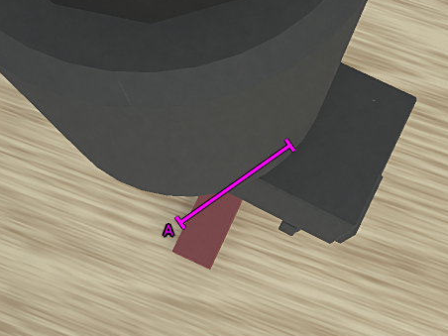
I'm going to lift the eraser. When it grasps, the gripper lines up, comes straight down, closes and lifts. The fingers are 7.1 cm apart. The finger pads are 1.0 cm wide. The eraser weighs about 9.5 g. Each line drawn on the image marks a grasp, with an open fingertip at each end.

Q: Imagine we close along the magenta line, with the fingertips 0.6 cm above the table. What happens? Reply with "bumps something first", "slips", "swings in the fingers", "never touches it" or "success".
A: bumps something first
